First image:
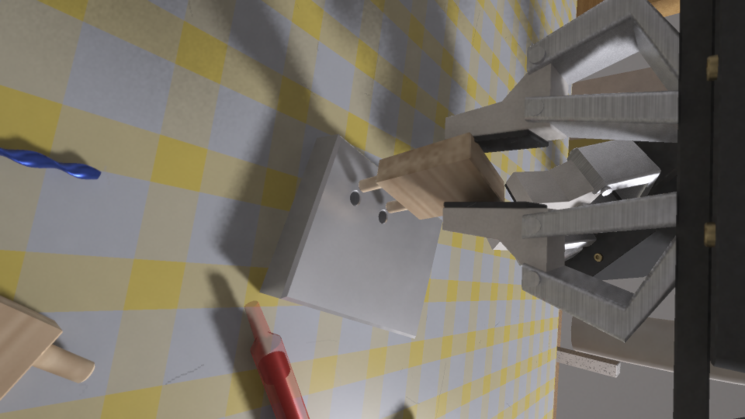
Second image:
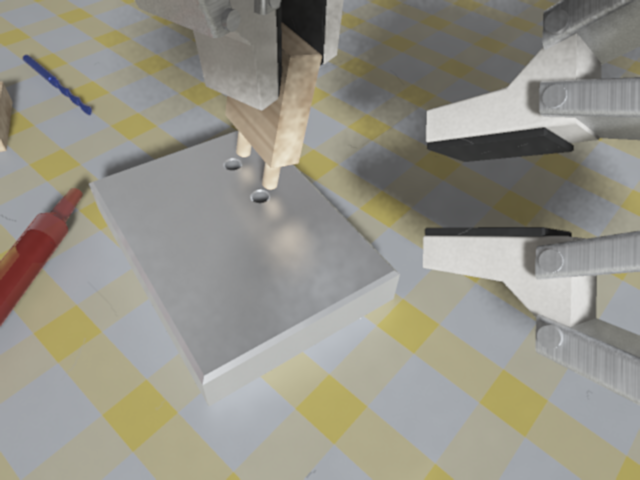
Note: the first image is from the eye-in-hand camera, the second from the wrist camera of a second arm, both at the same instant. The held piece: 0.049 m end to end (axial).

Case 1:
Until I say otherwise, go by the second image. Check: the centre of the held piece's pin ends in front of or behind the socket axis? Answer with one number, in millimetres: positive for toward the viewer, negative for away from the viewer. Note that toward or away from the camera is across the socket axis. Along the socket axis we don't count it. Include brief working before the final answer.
The second image: tip at (255, 169), socket at (246, 179)
The first image: tip at (375, 197), socket at (370, 207)
Let g be the gap along the axis, d the offset away from the second image's camera, and s the offset to the right in the second image
s ≈ 3.6 mm
In the second image it looks 3.4 mm out along the axis: 0.75 g + 0.66 d - 0.01 s = 3.4
In the first image it looks 2.3 mm out along the axis: 0.75 g - 0.42 d + 0.5 s = 2.3
Solving: g = 2.2 mm, d = 2.7 mm
Answer: -2.7

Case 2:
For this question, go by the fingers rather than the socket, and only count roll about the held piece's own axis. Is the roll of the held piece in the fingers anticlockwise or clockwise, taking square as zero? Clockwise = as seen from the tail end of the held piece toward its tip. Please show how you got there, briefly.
Across its tip, its midline runs from (249, 170) to (261, 168)
Square in the fingers, that would run from (251, 172) to (260, 166)
So it's rolled about 24° clockwise
Answer: clockwise

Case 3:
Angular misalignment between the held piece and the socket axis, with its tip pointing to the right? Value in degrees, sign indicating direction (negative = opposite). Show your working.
Tip at (255, 169)
20 mm back along its center line: (263, 119)
If it were straight, that would be at (252, 121)
The difference has a component of 11.2 px to the right
At about 3.11 px/mm, that's 11.2 / 3.11 = 3.6 mm
Its tail end leans asin(3.6 / 20) = 10° that way, so its tip points to the left
Answer: -10

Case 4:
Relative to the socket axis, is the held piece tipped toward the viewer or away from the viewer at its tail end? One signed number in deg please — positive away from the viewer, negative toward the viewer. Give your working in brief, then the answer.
If it were straight, the held piece would be seen about 50° from end-on
It's seen about 55° from end-on
Its tail end leans 55 - 50 = 5° away from the viewer, so its tip points toward the viewer
Answer: 5
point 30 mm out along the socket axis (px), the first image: (430, 208)
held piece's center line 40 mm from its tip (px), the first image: (464, 176)
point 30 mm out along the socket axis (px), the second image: (239, 105)
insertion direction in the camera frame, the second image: [-0.04, 0.66, 0.75]
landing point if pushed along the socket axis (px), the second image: (256, 174)
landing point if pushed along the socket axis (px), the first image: (371, 197)
